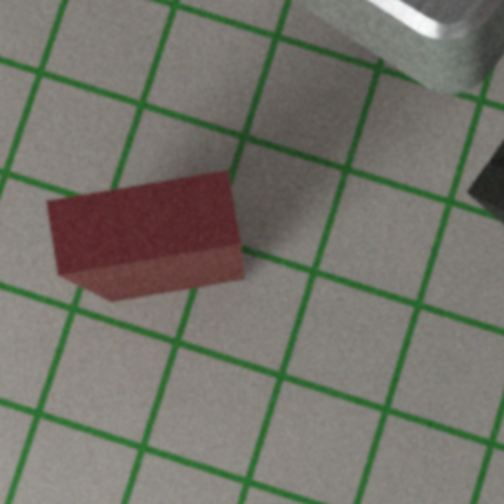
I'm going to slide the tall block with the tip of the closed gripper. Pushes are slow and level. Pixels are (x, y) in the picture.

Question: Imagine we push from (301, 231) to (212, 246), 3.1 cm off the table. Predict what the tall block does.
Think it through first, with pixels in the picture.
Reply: In the picture, it goes mostly left.
The center of mass is at (160, 246). Projected to the push's height, it's at (167, 254).
The push's line passes through the center of mass.
Pushing left, through the center of mass, slides it with almost no turn.
Answer: It slides along with almost no turn.
